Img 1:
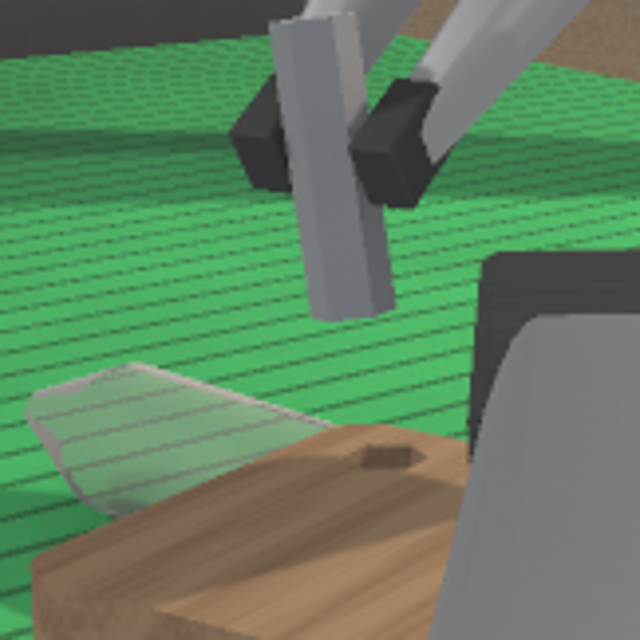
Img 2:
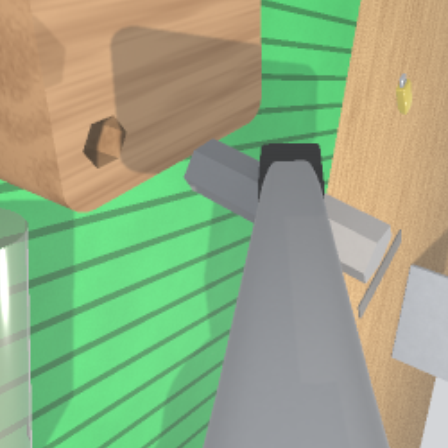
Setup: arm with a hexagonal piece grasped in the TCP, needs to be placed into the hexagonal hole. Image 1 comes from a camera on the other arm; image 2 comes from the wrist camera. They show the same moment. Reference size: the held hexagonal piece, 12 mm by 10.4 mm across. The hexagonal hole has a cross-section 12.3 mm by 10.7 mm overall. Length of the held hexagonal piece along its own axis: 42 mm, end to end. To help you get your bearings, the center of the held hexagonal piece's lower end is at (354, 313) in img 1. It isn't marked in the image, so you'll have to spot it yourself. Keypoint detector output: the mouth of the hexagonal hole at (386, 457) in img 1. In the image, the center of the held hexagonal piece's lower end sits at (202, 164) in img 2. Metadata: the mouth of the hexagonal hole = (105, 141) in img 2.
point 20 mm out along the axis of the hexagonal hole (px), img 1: (387, 324)
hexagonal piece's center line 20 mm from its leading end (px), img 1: (334, 172)
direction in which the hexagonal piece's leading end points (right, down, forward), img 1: [0.11, 0.98, 0.17]
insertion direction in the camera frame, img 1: [-0.04, 0.97, 0.25]
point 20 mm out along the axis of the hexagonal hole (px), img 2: (174, 164)
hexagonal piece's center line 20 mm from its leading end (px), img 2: (281, 204)
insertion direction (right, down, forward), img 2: [-0.87, -0.23, 0.44]
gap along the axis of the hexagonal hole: 22.6 mm
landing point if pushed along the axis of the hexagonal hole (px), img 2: (125, 139)
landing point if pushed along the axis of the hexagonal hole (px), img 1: (354, 465)
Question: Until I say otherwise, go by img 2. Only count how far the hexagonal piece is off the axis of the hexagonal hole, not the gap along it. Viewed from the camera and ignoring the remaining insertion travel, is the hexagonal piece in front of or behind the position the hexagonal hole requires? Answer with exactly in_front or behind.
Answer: behind
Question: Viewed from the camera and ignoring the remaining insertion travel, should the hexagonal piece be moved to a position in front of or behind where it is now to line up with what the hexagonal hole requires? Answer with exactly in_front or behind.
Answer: in_front
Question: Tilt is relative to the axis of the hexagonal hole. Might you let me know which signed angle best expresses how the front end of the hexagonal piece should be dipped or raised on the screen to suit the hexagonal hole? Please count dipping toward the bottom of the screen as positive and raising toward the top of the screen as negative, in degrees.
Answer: +8°
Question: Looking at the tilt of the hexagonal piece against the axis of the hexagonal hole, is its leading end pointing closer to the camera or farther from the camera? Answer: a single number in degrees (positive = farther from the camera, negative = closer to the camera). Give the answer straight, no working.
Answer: -6
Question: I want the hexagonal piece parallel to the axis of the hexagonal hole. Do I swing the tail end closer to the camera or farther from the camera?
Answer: closer
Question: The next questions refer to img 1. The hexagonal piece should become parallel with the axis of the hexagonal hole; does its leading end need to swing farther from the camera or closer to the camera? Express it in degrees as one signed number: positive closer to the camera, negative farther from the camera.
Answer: -6
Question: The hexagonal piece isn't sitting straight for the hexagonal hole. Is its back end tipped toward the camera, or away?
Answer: Away
